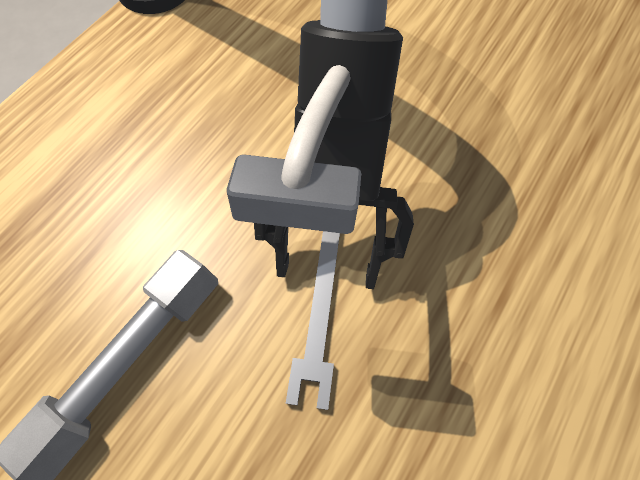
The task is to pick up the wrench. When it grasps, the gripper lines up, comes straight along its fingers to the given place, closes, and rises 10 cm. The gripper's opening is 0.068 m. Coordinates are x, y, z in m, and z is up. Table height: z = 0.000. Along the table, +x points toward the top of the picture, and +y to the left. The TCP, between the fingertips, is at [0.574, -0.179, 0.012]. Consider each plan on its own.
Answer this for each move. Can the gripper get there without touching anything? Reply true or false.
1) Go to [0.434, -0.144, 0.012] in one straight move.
true
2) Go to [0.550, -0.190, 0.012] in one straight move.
true
